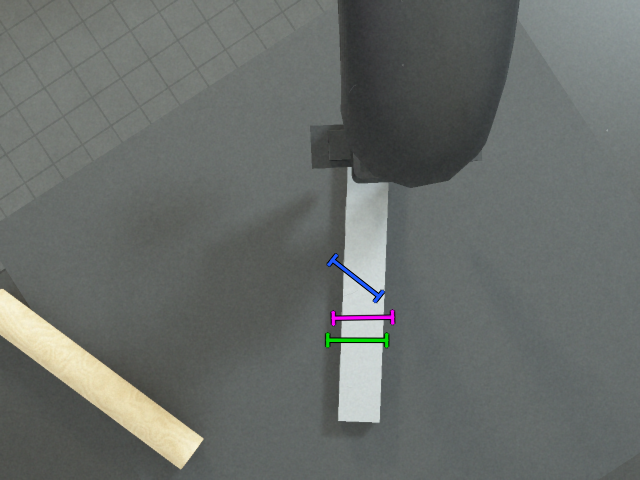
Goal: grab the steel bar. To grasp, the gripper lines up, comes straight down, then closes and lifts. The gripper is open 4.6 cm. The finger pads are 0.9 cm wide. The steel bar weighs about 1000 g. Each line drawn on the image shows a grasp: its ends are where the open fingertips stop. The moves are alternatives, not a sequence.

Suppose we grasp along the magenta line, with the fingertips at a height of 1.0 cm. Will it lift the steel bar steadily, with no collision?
No

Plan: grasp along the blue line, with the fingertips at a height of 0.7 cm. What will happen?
A finger hits the steel bar on the way in.

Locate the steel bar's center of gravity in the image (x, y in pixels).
[363, 277]
